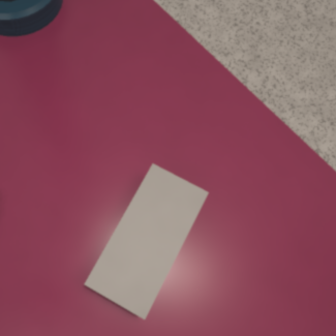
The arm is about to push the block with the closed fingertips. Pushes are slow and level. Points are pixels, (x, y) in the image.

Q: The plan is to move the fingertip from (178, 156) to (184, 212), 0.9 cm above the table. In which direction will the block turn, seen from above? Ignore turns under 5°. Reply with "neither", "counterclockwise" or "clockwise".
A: clockwise
